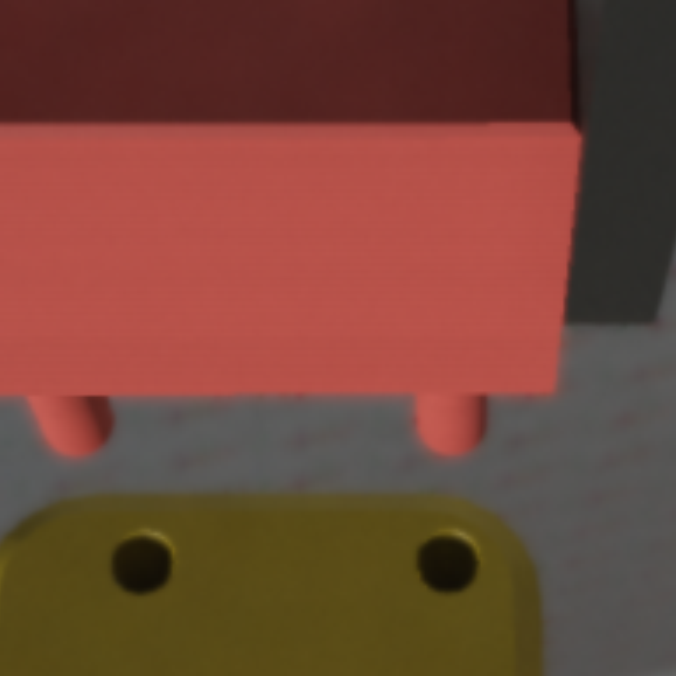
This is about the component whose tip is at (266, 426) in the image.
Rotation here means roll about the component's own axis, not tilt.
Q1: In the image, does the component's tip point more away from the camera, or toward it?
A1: Away
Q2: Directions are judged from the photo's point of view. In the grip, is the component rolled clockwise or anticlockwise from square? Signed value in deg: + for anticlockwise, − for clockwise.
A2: 0.0
